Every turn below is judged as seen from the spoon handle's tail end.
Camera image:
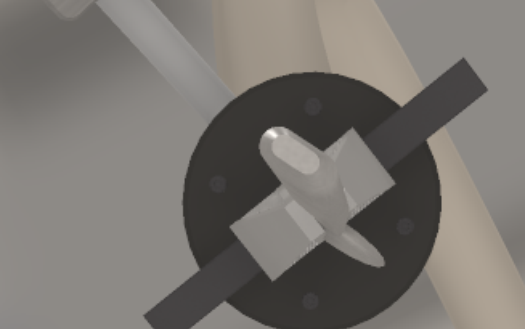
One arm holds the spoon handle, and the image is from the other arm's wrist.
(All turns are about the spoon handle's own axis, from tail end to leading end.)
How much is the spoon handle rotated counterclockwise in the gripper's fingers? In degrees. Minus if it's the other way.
-18
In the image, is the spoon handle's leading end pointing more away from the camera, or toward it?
Toward
